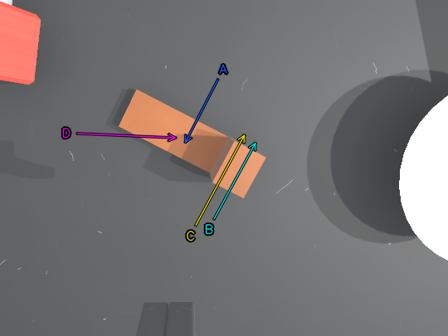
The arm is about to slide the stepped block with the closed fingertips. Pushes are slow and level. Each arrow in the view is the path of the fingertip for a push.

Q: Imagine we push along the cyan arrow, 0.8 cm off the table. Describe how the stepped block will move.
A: It slides, and turns counterclockwise by about 40° (seen from above).
